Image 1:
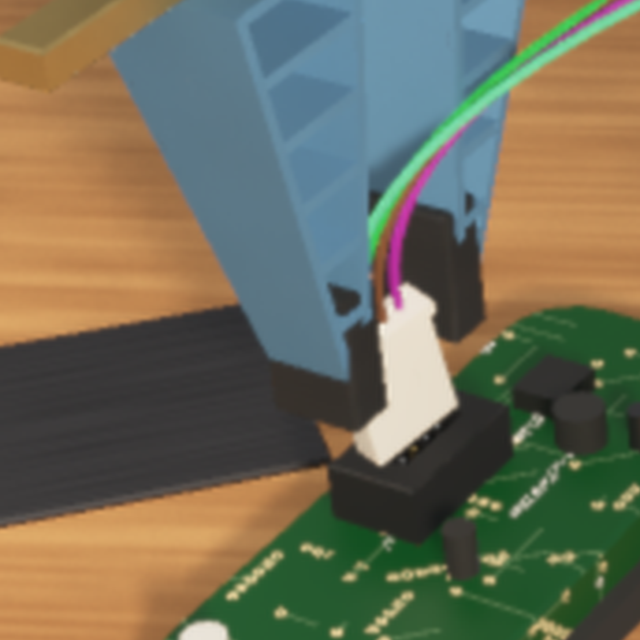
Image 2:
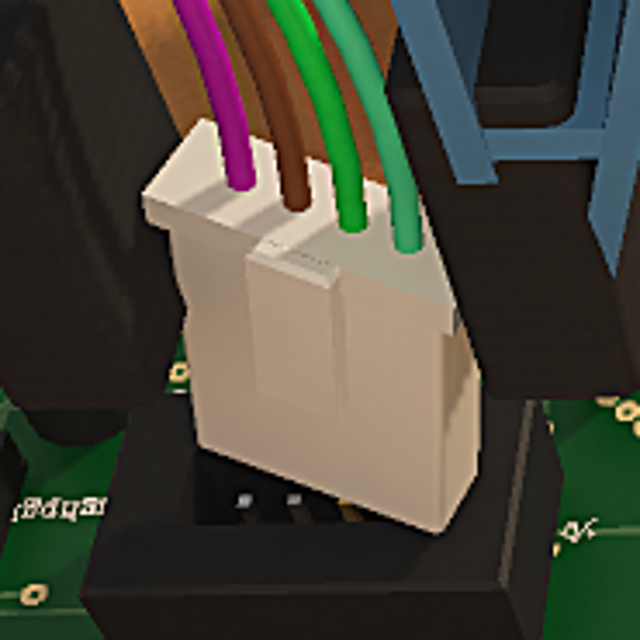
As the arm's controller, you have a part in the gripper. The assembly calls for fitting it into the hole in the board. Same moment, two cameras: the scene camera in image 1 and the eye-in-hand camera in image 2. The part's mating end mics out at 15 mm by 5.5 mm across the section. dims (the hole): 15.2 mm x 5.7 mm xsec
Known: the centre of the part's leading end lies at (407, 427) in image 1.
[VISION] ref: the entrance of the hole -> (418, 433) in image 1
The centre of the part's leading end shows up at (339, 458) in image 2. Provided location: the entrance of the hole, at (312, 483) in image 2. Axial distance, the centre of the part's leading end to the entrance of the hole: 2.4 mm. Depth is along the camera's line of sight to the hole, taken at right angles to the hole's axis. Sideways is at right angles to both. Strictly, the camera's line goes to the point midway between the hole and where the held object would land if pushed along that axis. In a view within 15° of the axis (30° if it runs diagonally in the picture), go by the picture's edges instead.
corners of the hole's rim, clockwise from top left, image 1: (372, 455), (431, 401), (464, 411), (405, 466)
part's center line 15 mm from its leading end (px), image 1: (384, 353)
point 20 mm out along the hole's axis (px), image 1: (405, 314)
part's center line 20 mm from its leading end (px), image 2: (325, 216)
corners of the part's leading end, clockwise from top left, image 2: (240, 379), (480, 469), (440, 538), (194, 447)
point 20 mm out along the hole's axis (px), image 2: (201, 244)
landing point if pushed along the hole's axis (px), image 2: (350, 483)
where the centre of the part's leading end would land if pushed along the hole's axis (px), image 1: (409, 441)

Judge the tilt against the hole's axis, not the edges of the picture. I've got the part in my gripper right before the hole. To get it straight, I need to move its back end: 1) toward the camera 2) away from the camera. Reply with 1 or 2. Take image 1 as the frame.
2

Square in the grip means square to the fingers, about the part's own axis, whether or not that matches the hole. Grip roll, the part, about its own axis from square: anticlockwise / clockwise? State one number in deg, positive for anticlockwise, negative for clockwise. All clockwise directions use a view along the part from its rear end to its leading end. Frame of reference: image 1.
-17

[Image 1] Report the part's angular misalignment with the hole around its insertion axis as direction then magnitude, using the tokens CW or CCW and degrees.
CW 17

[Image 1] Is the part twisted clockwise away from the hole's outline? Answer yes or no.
Yes

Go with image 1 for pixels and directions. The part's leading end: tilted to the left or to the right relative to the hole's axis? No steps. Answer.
right

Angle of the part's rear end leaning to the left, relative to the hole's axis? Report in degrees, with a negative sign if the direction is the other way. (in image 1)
8

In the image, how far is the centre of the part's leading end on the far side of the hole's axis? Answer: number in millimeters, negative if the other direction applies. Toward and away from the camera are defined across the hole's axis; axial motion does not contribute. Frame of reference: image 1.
-1.8

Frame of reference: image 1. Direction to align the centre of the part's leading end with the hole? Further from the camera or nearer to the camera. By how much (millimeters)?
further, 1.8 mm

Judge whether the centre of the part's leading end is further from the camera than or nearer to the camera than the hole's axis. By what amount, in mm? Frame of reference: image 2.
nearer, 1.1 mm

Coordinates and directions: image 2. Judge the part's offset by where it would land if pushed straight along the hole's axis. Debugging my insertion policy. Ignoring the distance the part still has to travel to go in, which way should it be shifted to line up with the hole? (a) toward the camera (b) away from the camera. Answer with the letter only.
b

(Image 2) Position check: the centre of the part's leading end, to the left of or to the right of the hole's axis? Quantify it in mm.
right, 2.0 mm

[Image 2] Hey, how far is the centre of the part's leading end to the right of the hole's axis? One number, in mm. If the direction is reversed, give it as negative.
2.0
